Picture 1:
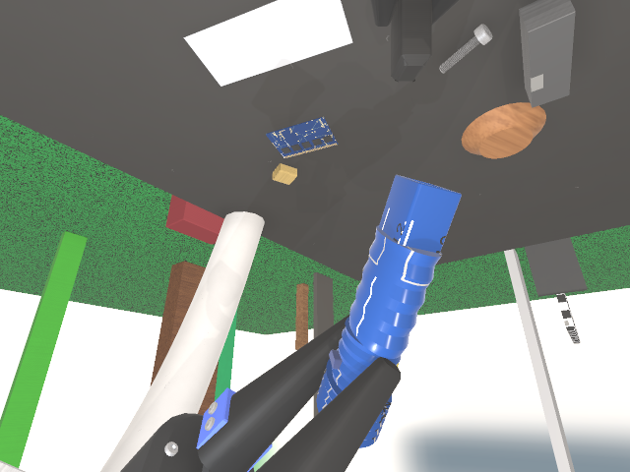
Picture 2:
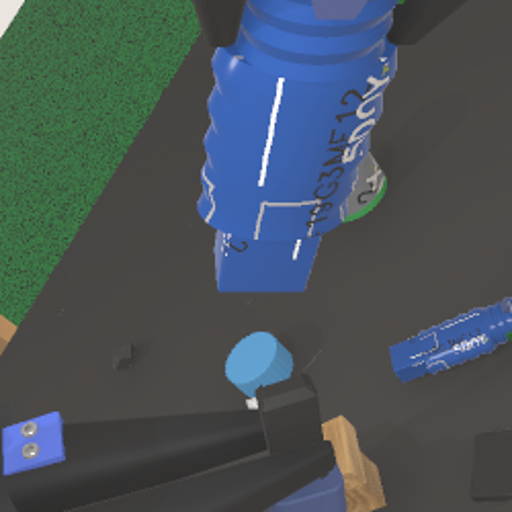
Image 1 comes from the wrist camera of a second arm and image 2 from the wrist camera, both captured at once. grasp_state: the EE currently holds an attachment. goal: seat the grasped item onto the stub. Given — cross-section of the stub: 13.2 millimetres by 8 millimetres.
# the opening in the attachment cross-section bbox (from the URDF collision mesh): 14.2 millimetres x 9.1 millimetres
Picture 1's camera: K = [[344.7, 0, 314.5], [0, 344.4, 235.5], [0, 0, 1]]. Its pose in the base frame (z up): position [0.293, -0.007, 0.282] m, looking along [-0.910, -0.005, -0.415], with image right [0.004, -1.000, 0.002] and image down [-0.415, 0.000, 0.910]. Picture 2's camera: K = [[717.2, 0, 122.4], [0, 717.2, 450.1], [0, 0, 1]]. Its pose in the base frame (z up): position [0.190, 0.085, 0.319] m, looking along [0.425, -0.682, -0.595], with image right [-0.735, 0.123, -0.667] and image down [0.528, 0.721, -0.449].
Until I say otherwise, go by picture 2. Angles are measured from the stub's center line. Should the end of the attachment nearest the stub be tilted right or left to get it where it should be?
right
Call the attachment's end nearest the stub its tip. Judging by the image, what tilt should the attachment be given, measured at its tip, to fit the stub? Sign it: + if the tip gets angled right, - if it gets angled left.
16°
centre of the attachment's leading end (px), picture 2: (258, 269)
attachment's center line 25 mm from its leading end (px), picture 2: (280, 169)
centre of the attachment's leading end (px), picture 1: (426, 183)
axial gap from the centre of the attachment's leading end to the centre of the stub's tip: 30.1 mm
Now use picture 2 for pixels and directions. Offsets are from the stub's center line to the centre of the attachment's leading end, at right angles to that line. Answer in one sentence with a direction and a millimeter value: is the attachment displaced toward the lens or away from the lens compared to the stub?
It is displaced 4.6 mm away from the lens.
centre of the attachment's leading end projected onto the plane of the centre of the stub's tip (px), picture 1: (426, 73)
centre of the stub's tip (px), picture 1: (410, 73)
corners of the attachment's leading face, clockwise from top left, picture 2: (213, 246), (298, 246), (305, 292), (217, 293)
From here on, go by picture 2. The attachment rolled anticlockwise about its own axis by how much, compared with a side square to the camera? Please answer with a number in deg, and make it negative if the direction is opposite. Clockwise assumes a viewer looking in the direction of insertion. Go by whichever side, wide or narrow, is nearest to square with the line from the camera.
14
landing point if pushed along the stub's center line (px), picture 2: (278, 373)
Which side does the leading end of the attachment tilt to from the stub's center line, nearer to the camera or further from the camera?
further
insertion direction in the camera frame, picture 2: [0.29, 0.63, 0.72]
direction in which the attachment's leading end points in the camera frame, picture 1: [0.26, -0.93, -0.25]
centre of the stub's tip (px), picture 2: (284, 386)
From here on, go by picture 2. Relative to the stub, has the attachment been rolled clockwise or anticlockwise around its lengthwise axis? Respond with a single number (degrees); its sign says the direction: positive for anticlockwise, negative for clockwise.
-10
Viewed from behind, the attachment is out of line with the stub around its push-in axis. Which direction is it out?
Clockwise
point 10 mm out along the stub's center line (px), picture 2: (278, 354)
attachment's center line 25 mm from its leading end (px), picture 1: (397, 266)
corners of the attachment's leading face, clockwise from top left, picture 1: (394, 174), (432, 184), (463, 194), (419, 182)
